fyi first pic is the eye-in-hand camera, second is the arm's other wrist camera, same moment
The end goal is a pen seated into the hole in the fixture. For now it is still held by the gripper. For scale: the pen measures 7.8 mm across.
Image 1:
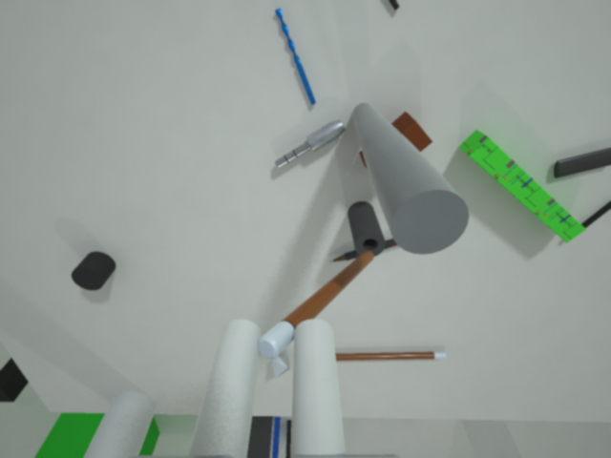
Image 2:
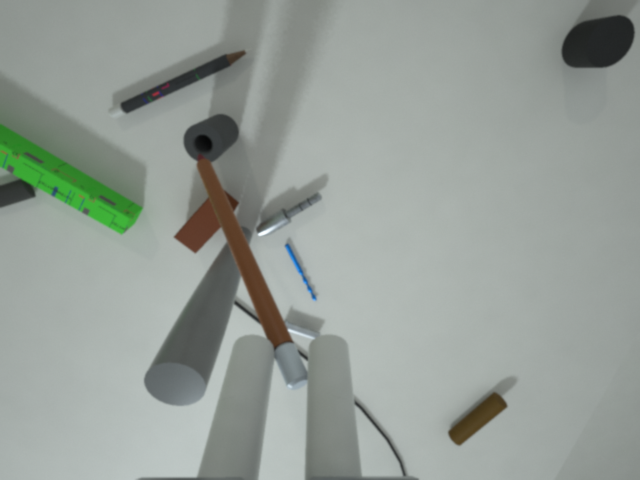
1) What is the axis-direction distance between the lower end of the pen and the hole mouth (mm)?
12 mm
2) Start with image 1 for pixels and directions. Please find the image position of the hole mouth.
(370, 245)
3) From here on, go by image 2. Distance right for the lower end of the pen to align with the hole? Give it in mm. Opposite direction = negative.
-1
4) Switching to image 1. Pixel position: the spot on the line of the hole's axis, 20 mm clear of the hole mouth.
(375, 262)
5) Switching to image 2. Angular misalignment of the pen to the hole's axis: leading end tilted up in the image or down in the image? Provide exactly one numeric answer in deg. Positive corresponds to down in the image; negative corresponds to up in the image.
-20
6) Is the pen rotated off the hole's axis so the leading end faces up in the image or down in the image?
up
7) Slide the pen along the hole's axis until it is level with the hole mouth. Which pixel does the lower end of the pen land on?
(204, 148)
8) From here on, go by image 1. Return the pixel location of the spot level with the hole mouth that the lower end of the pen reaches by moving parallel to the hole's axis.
(369, 242)
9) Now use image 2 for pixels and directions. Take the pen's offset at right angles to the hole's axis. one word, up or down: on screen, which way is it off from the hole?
down
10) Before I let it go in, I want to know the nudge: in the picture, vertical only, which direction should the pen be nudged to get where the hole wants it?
Up
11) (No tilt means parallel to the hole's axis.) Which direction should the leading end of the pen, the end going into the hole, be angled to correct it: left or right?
right
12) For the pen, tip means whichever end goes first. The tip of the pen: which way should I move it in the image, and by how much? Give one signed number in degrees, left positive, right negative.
-25°
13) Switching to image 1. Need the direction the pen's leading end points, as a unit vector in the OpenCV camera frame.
[0.43, -0.16, 0.89]
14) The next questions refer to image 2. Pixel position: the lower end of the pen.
(198, 152)
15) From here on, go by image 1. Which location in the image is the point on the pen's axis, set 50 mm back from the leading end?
(350, 272)
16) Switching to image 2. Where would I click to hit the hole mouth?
(203, 143)
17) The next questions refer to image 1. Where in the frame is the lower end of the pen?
(372, 252)
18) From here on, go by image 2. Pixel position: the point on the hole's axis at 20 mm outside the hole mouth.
(191, 151)
